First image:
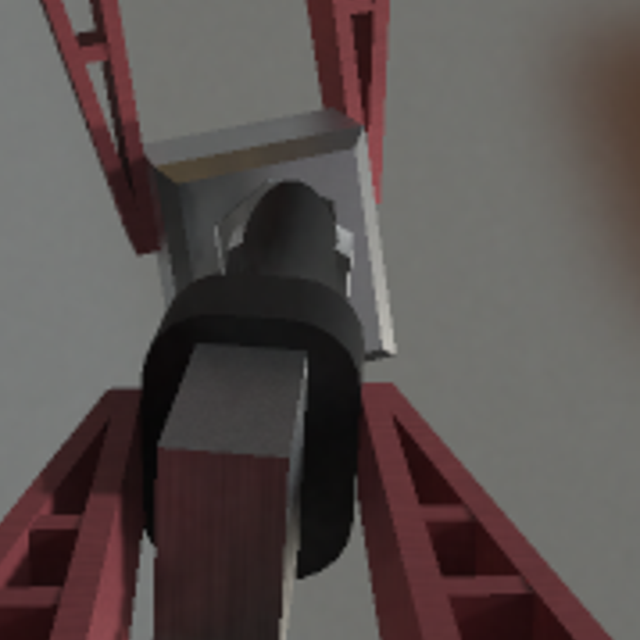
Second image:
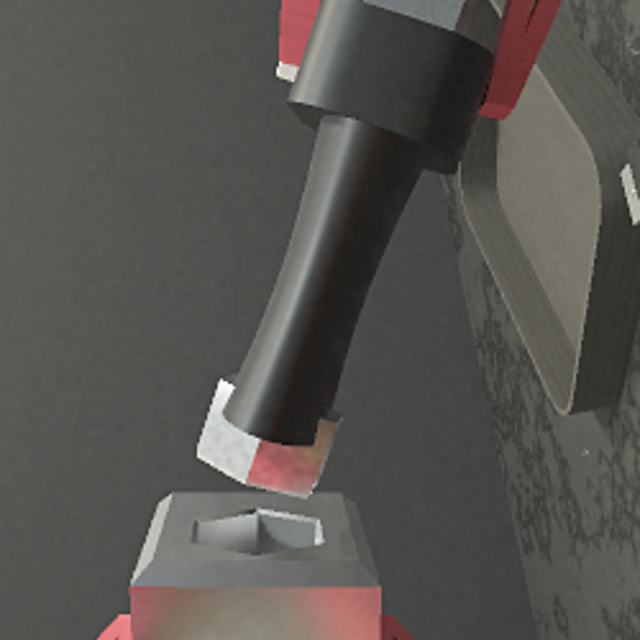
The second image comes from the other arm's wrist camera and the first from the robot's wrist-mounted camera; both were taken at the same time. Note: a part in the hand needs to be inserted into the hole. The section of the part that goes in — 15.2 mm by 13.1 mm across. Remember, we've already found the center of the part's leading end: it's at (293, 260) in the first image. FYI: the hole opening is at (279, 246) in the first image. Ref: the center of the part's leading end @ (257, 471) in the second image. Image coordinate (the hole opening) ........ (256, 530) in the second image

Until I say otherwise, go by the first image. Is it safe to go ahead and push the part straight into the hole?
No. Swing the part's tail end 18.6° right and 3.8° up in the image, pivoting on its leading end. Turn it 10.8° counterclockwise, as seen from its tail end. Then push it straight in.
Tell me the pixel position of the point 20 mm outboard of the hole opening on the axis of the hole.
(324, 294)
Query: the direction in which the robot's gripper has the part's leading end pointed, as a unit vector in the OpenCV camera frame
[0.09, -0.25, 0.97]
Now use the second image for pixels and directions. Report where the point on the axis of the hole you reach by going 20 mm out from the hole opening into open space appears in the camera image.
(257, 353)
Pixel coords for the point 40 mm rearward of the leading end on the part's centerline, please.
(385, 111)
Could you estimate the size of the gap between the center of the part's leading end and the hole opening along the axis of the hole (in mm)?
7 mm
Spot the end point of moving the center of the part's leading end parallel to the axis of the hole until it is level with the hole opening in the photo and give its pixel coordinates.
(257, 530)
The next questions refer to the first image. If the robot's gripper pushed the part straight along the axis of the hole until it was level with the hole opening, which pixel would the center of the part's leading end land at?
(278, 246)
